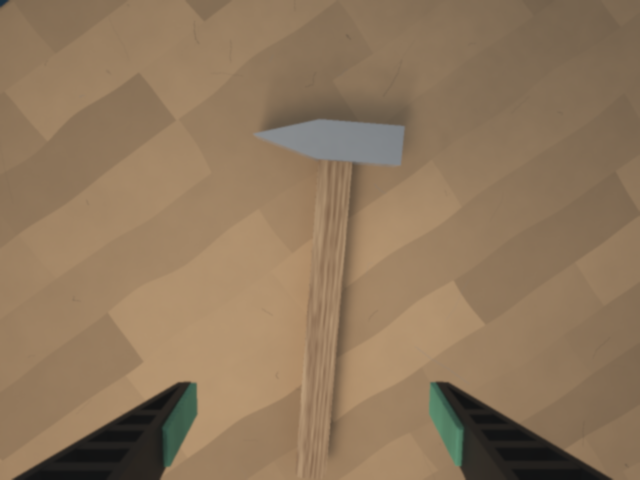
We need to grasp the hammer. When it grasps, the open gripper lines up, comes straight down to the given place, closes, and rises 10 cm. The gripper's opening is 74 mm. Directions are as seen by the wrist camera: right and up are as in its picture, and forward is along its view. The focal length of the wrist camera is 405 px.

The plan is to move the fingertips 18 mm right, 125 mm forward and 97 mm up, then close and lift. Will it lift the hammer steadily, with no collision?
Yes.

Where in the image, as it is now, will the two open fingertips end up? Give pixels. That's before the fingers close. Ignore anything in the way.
(285, 164) and (403, 165)

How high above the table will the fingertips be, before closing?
6 mm

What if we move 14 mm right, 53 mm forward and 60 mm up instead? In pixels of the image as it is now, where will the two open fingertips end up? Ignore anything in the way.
(265, 218) and (428, 219)

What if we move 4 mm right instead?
(210, 397) and (441, 397)

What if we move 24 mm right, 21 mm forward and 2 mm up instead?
(279, 371) and (479, 370)
